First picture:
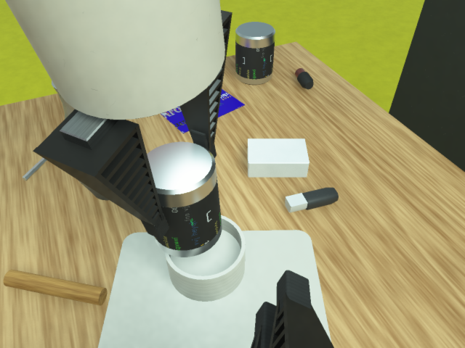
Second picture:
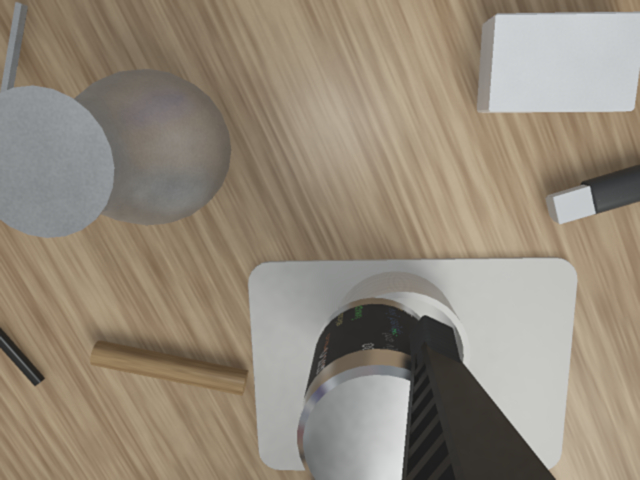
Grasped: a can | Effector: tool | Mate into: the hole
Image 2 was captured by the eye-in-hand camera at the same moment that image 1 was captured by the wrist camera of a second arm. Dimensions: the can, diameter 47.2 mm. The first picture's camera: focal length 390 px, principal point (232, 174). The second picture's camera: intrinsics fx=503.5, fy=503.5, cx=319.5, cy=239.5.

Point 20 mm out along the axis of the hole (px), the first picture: (203, 225)
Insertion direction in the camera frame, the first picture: [0.01, 0.72, 0.69]
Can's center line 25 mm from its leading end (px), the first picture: (183, 206)
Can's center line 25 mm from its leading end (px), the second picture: (376, 382)
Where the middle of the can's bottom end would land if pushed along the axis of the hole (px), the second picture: (373, 344)
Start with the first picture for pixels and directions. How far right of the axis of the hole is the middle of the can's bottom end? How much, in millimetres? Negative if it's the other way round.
-10.2
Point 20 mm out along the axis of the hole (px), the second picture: (406, 380)
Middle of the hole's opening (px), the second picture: (400, 356)
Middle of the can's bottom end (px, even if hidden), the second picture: (374, 352)
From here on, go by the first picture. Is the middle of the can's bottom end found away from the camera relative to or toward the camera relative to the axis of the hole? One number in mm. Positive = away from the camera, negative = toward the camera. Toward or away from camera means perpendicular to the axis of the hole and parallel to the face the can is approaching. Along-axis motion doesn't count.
7.3
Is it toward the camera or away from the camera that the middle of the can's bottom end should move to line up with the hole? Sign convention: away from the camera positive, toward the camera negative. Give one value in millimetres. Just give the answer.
-7.3
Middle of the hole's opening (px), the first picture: (204, 243)
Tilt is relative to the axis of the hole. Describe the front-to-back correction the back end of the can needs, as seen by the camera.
Leaning toward the camera
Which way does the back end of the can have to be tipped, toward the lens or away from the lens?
Toward the lens
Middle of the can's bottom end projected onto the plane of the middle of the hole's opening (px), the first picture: (189, 237)
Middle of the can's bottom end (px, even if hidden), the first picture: (188, 231)
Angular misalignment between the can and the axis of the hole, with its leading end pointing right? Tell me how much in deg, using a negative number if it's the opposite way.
2
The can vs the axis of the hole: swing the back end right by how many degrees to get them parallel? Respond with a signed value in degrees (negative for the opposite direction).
2
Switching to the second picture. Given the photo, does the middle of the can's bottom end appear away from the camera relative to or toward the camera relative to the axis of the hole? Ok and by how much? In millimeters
7.5 mm toward
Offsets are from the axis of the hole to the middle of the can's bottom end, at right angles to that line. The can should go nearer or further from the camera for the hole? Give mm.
Further, 7.5 mm.
